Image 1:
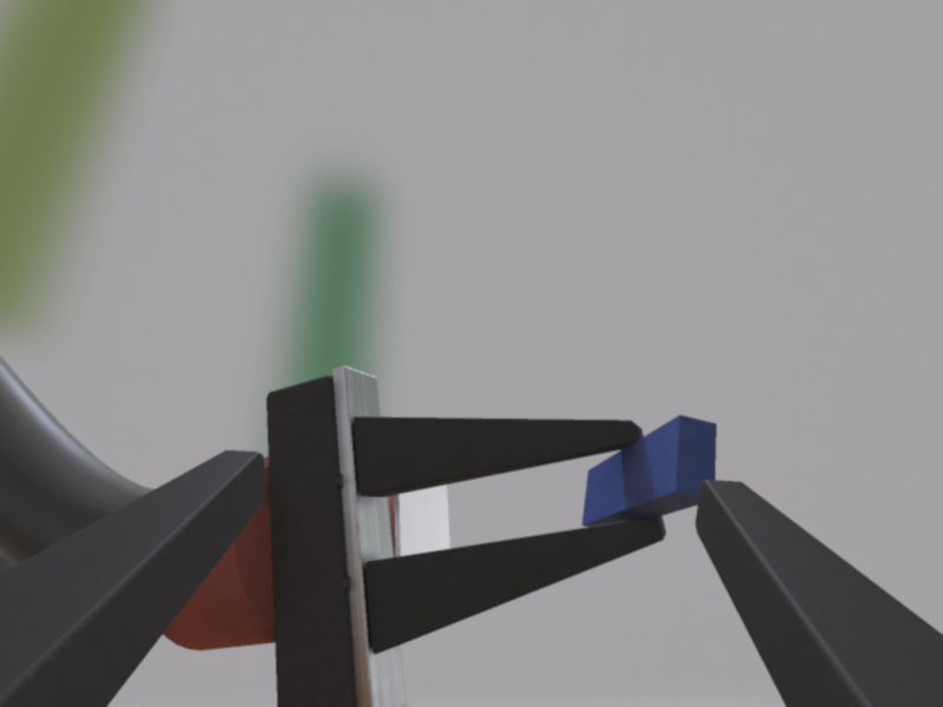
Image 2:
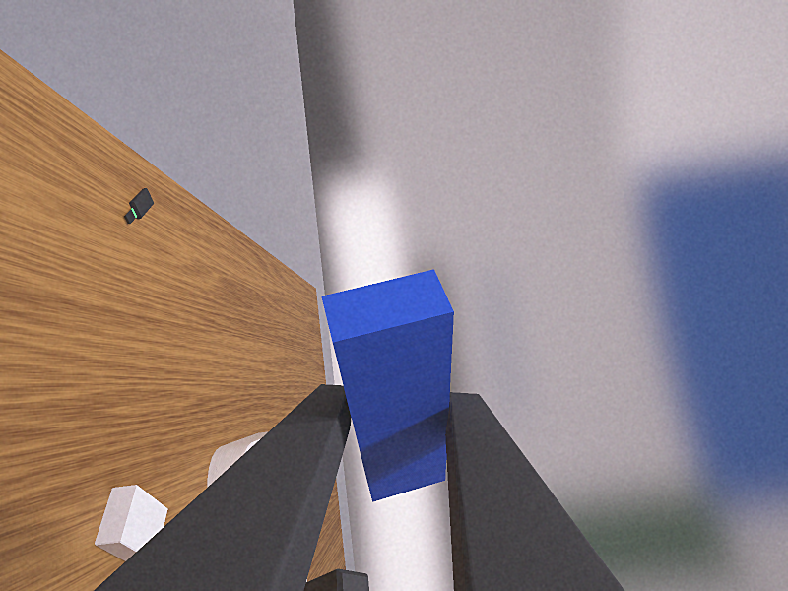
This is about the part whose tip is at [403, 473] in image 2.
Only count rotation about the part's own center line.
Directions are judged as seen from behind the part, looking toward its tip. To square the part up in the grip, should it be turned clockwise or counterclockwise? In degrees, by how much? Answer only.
20° clockwise
